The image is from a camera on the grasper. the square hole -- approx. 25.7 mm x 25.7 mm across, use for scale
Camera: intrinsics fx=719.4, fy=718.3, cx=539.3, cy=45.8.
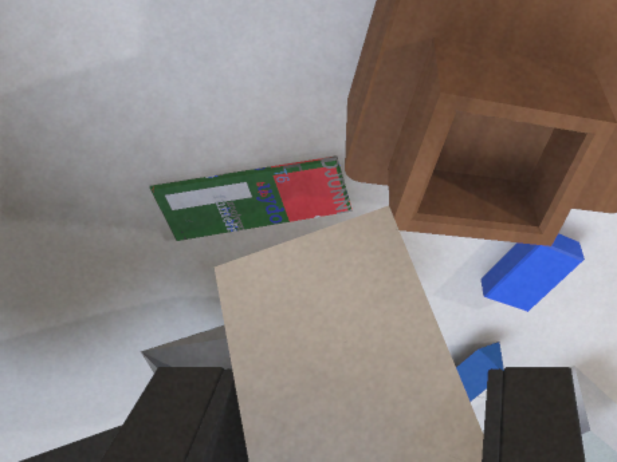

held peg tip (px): [318, 282]
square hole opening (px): [501, 177]
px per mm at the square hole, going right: 5.3
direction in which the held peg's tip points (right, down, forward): [-0.45, -0.59, 0.67]
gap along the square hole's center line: 26.5 mm
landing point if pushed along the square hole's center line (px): [327, 156]
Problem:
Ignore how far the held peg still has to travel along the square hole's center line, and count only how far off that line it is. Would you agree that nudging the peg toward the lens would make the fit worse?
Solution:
Yes
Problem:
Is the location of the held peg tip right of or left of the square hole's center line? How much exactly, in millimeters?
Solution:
left, 30.7 mm
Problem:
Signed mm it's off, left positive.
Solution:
30.7 mm
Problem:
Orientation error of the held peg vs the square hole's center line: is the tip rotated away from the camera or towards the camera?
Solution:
towards
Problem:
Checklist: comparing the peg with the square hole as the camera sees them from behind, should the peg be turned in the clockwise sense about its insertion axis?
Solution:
Yes
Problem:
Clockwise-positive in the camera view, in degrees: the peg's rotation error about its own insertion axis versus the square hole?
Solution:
-21°
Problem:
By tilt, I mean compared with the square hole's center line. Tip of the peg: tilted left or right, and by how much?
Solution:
Left by 16°
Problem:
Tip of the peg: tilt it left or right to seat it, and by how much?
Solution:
Right by 16°
